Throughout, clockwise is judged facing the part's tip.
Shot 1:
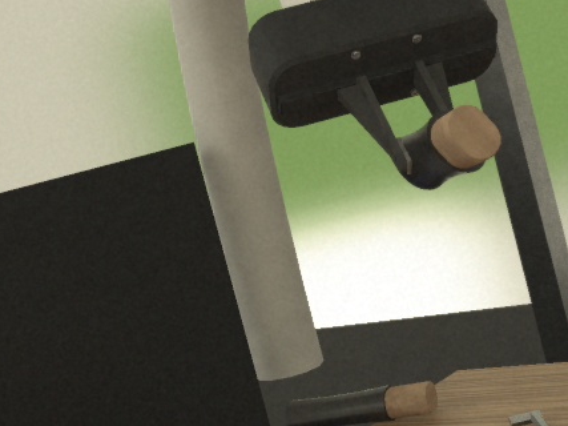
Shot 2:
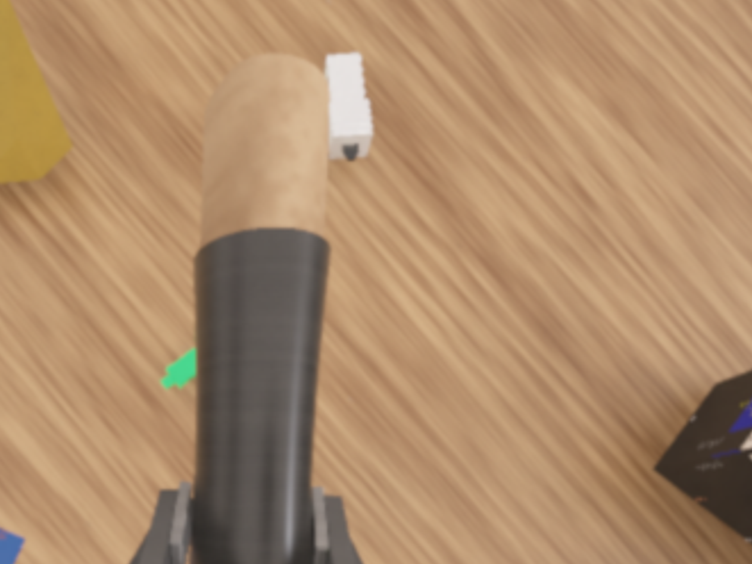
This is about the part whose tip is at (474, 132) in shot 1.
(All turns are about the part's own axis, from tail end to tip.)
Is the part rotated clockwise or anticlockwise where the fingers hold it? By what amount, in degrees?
anticlockwise, 27°
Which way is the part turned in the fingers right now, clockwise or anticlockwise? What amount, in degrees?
anticlockwise, 27°
